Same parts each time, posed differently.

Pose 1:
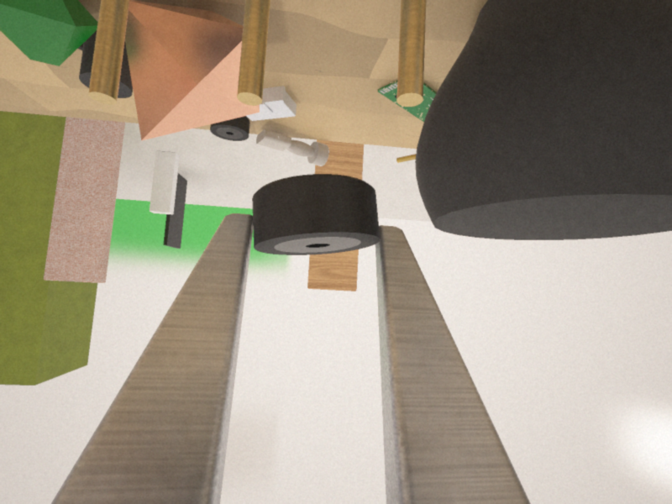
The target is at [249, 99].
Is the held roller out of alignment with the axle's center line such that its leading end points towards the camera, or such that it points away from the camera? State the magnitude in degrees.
Away, 4.6°
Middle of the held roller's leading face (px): [314, 195]
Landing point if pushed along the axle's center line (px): [319, 121]

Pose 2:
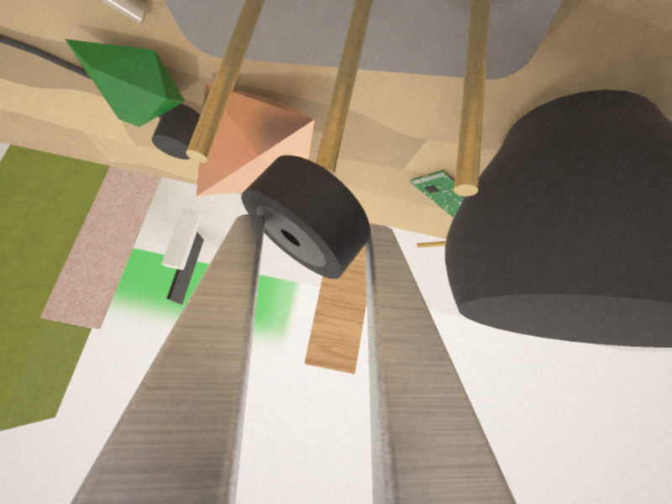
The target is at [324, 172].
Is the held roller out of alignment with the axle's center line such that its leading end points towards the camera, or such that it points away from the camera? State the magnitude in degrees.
Away, 1.1°
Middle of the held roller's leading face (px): [322, 201]
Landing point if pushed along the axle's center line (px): [329, 171]

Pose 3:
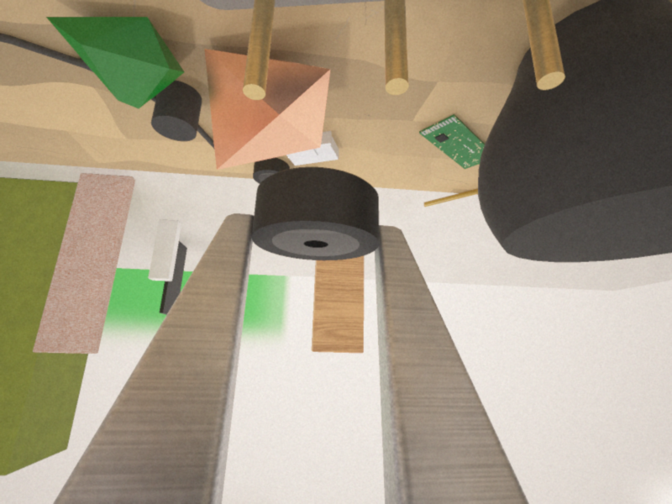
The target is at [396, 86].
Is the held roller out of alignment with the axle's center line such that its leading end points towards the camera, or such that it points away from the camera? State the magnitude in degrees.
Away, 0.5°
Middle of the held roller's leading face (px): [318, 196]
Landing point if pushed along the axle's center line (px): [322, 110]

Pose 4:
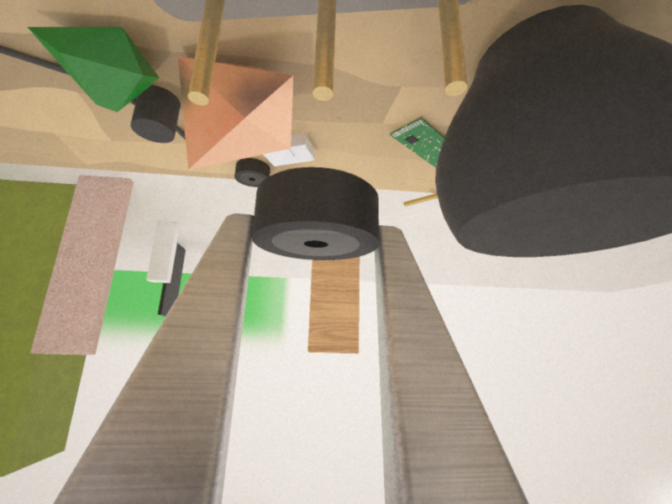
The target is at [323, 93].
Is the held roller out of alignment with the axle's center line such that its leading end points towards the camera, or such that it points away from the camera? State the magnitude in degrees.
0.0°
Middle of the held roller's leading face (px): [318, 196]
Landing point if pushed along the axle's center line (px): [323, 93]

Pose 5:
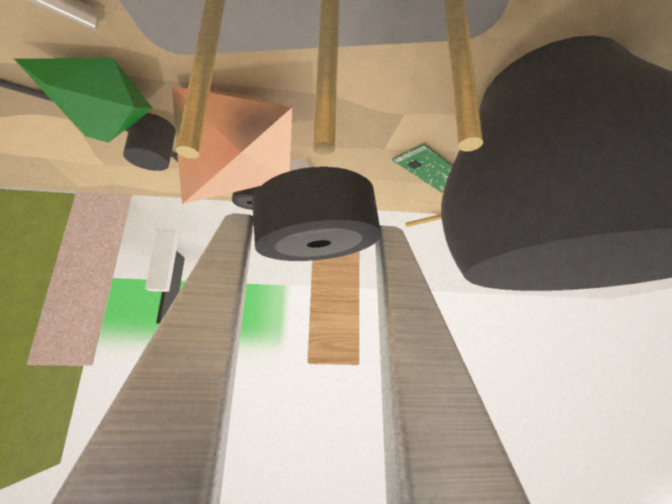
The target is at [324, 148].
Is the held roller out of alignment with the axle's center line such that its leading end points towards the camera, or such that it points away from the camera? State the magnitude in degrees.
Towards, 0.8°
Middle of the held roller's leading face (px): [313, 196]
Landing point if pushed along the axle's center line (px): [315, 155]

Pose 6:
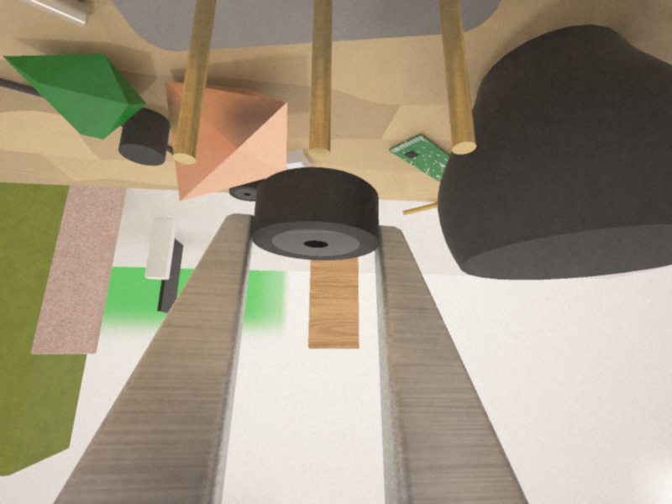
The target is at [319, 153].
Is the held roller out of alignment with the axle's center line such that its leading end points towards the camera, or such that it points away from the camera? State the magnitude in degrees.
Away, 1.5°
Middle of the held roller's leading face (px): [318, 196]
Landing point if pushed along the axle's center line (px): [319, 156]

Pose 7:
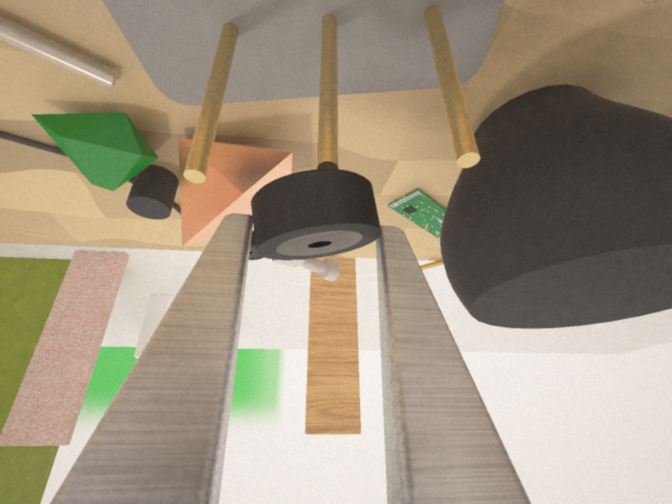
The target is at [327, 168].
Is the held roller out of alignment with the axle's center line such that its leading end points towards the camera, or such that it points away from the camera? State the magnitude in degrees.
Towards, 14.4°
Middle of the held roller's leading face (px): [312, 195]
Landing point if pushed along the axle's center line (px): [313, 168]

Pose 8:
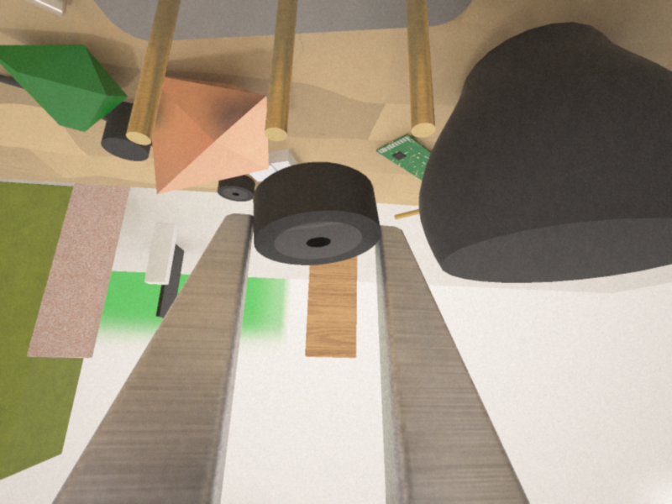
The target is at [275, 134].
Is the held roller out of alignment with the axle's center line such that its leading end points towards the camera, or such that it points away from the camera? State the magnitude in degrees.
Away, 7.4°
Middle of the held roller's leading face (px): [314, 197]
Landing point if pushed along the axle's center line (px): [316, 149]
